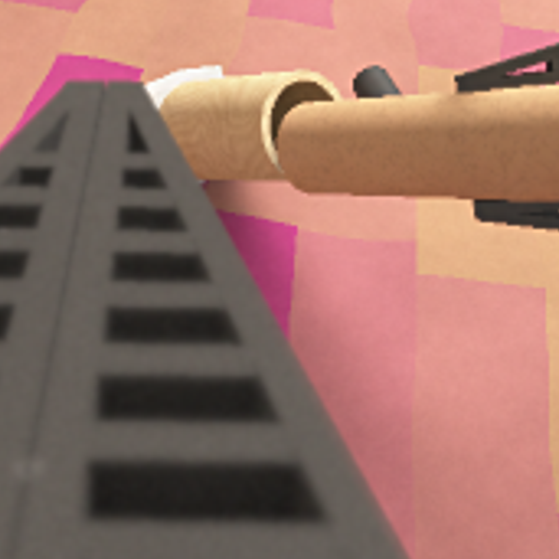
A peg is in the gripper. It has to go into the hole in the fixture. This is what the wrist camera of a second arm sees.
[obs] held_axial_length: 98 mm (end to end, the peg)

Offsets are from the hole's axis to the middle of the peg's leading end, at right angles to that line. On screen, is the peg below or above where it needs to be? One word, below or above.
below
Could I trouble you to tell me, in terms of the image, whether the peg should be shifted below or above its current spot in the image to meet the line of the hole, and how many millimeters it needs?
Above, 5.3 mm
